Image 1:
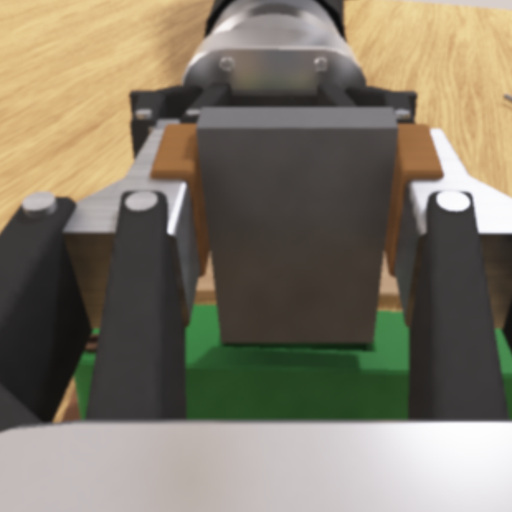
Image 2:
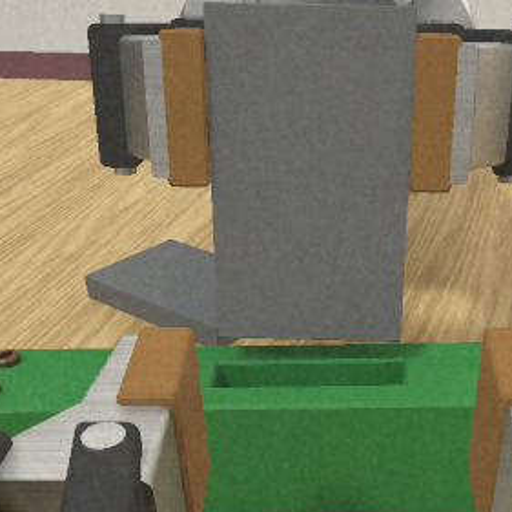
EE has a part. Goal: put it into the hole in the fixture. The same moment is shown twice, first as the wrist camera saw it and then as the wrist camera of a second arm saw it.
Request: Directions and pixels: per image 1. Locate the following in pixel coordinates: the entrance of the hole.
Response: (297, 335)
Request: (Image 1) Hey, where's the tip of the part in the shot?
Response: (297, 331)
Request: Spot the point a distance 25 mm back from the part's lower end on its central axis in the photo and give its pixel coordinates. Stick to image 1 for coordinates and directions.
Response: (297, 248)
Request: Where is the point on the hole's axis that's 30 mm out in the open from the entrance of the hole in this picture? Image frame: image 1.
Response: (303, 225)
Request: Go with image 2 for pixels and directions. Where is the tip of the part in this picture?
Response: (310, 333)
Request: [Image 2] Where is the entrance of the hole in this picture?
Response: (309, 372)
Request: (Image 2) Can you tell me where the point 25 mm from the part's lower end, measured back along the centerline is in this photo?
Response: (310, 197)
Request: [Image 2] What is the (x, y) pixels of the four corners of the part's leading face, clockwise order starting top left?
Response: (223, 325), (399, 330), (400, 342), (217, 337)
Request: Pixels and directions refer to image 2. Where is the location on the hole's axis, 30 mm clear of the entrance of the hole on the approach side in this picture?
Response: (299, 217)
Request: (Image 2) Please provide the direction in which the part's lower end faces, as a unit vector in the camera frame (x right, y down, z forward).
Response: [-0.02, 0.90, 0.43]
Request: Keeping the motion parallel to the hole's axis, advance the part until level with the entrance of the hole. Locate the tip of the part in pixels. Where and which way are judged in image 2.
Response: (311, 358)
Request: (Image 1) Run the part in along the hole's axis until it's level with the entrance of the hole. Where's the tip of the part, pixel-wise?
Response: (296, 349)
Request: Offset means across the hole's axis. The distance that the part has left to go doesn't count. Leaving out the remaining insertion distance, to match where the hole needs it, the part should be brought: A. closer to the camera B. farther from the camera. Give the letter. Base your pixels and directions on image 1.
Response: B
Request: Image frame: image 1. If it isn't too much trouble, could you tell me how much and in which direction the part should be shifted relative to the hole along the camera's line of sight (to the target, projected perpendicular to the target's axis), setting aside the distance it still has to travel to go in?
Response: 5.0 mm away from the camera
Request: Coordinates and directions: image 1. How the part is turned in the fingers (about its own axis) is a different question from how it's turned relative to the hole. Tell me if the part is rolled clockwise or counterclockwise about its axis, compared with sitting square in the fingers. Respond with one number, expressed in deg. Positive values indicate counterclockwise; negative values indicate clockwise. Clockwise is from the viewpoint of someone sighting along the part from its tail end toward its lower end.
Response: 0.0
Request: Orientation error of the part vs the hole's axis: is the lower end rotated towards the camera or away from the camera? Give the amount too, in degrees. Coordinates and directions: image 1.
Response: 9.7° away
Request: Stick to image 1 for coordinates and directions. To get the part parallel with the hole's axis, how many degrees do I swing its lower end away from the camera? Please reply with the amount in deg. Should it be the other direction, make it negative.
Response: -9.7
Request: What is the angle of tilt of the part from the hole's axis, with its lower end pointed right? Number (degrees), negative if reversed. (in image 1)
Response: 2.2
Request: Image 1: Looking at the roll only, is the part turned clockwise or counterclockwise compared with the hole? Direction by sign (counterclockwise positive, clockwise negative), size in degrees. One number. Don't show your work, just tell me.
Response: 0.0
